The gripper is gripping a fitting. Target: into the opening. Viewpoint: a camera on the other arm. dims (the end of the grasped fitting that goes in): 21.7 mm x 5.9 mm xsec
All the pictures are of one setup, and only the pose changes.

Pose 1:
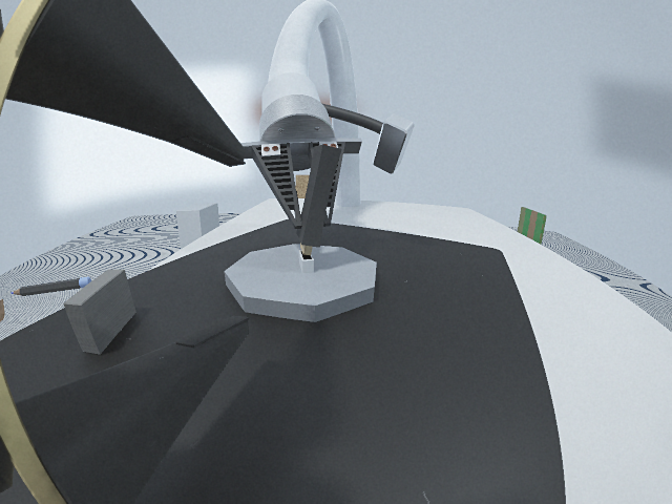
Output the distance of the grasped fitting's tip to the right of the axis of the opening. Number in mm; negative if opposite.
-1

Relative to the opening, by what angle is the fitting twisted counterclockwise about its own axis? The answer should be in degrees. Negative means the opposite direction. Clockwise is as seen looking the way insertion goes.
1

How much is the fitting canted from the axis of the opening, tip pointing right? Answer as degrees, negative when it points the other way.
-11
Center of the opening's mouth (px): (305, 254)
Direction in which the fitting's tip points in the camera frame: [-0.22, 0.93, 0.31]

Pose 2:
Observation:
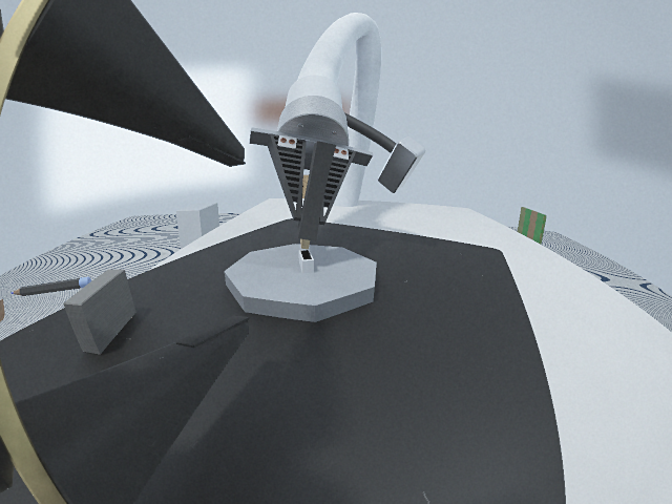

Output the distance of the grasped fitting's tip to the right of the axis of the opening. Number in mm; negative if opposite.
-1

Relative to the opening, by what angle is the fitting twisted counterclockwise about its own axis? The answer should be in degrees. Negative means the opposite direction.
-5

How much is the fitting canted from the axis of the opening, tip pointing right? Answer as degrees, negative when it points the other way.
-11
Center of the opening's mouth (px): (305, 254)
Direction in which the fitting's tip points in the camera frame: [-0.21, 0.93, 0.31]
